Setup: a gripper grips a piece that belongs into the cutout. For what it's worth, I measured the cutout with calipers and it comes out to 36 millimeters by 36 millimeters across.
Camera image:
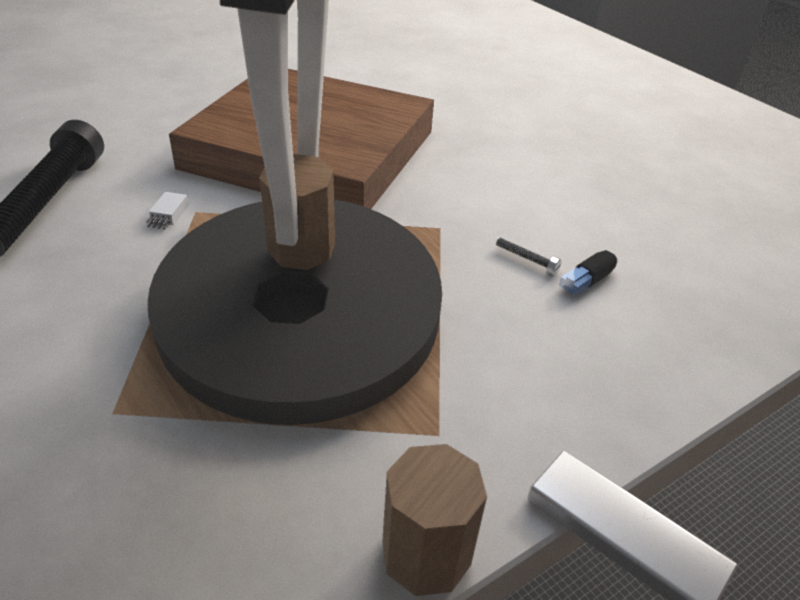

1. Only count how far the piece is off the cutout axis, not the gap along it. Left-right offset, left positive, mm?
-8 mm
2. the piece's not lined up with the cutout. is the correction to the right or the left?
to the left
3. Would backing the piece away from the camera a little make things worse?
Yes
